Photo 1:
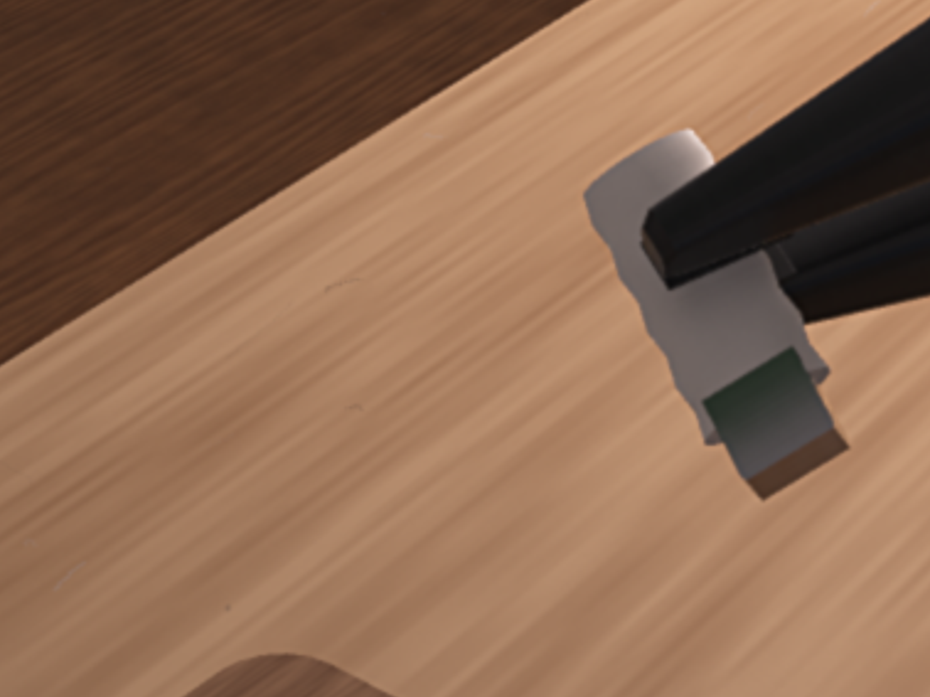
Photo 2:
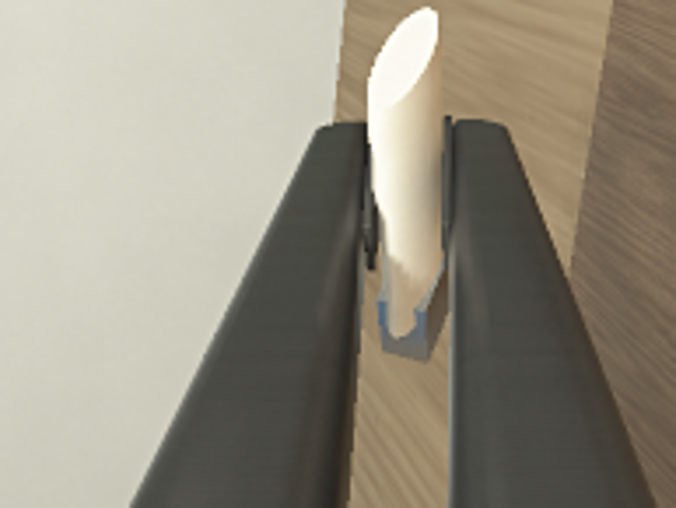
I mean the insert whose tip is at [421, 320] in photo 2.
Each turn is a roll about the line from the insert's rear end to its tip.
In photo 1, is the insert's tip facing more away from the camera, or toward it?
toward
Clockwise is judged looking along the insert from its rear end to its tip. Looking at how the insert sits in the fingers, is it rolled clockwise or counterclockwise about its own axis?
clockwise
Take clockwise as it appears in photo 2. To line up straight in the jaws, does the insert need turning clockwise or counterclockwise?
counterclockwise
